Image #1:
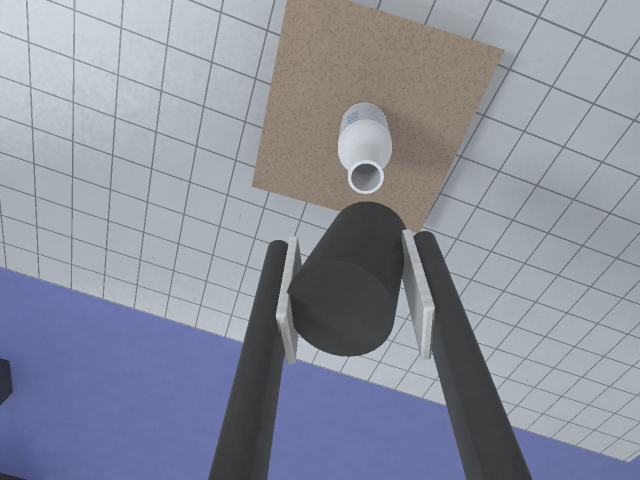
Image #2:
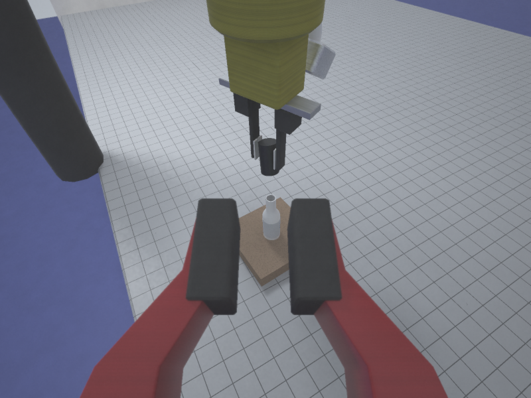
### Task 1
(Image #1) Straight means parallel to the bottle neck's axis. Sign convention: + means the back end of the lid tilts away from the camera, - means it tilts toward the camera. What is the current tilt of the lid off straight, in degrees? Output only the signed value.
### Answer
-8.3

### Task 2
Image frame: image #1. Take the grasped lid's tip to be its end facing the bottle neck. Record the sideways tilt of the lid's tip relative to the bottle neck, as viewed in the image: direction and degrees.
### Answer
Right, 9.7°

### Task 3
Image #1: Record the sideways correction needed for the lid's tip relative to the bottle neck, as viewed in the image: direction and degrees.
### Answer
Left, 9.7°

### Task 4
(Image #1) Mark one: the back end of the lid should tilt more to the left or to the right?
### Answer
right
